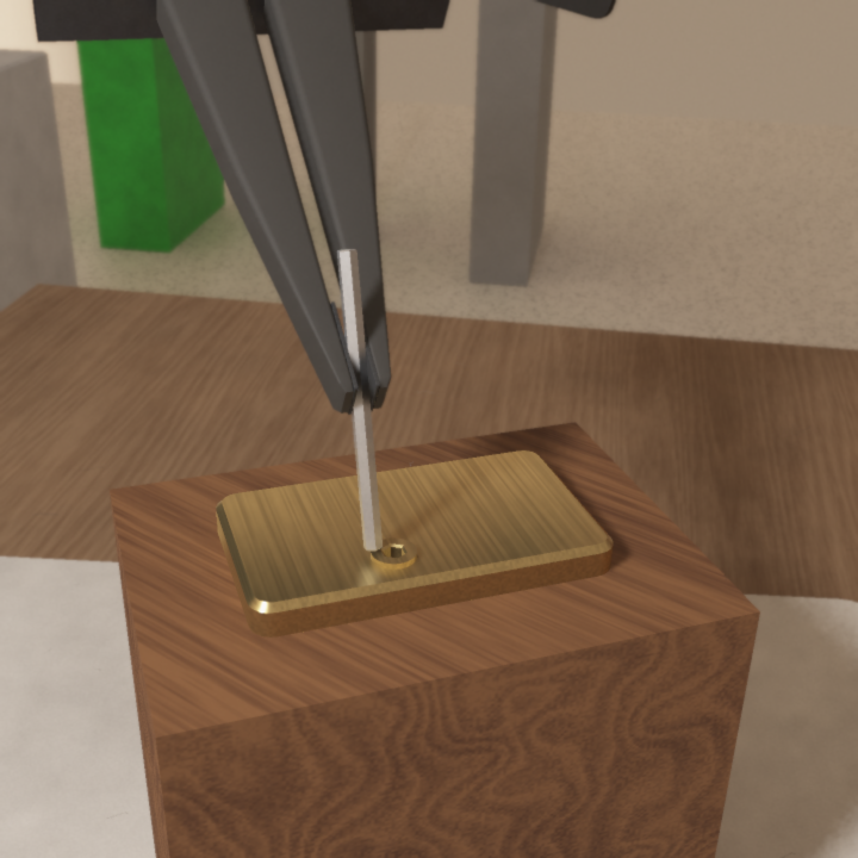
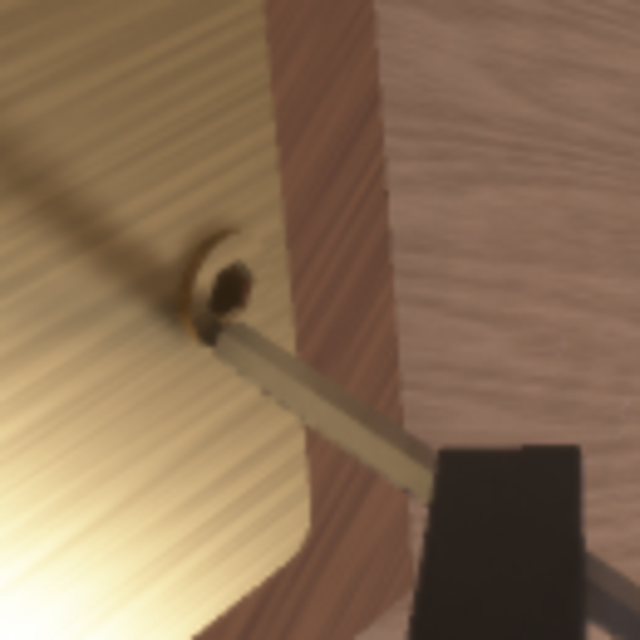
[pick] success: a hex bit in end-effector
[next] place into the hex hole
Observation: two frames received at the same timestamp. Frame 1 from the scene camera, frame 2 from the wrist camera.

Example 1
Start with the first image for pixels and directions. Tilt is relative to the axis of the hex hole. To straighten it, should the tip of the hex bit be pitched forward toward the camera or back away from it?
The tip should be pitched back away from the camera.
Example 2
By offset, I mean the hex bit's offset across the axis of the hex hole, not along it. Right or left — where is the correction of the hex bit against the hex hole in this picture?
Right
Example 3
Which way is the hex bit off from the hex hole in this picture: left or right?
left
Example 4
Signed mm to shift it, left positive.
-4.4 mm
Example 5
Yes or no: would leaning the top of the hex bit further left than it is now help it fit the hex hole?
no
